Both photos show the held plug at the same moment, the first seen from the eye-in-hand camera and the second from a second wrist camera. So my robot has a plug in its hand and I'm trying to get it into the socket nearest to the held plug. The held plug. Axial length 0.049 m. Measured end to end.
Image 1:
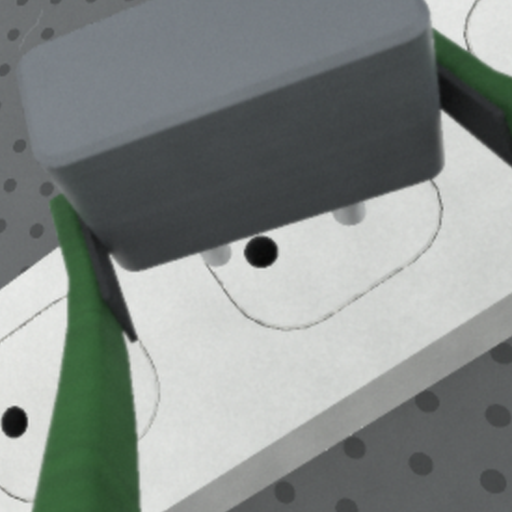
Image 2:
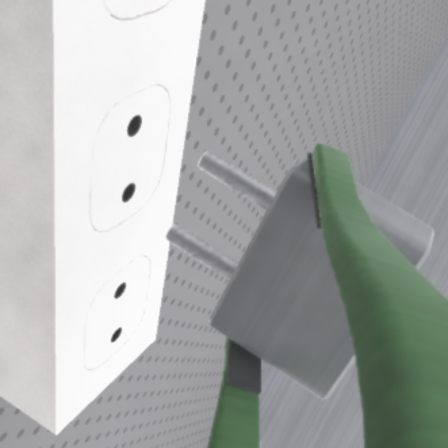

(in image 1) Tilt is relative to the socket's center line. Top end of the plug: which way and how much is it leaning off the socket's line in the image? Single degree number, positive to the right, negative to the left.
6°

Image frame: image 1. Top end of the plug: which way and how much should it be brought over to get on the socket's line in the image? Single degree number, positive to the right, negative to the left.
-6°

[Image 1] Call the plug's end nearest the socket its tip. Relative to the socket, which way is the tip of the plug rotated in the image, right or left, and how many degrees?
Left, 6 degrees

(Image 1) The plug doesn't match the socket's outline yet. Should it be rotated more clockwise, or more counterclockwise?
It should be rotated more counterclockwise.

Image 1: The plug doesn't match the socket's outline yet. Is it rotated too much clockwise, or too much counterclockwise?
It's rotated too much clockwise.

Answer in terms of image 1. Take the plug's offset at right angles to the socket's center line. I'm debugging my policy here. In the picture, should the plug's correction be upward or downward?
Upward

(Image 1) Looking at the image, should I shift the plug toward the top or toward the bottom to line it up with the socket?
Shift it toward the top of the image.

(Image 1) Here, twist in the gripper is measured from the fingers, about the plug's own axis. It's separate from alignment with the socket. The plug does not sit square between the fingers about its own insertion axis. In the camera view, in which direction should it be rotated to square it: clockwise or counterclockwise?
Counterclockwise

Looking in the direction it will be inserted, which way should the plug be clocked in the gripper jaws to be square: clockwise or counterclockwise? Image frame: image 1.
Counterclockwise

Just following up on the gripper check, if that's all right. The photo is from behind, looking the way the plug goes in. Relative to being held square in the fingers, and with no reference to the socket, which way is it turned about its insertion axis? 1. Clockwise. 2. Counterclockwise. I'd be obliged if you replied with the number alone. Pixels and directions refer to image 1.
1

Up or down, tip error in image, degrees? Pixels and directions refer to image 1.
Down 7°

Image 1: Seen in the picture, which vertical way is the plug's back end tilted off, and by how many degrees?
Up, 7°
